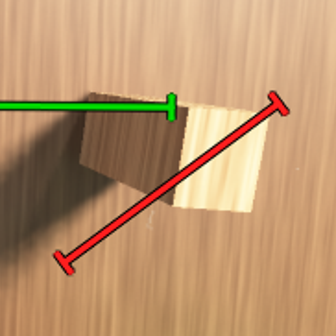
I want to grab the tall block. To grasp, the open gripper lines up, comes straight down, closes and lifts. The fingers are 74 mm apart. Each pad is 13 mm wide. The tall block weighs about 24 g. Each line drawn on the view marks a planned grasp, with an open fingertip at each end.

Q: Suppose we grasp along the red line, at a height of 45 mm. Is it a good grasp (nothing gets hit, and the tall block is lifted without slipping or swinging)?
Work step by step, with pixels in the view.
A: Open fingertips: (63, 263) and (278, 103)
Way in: clear.
The fingers overlap it by 44 mm from their tips.
They meet a corner or a slope.
That's too steep for friction to hold.
Answer: No.
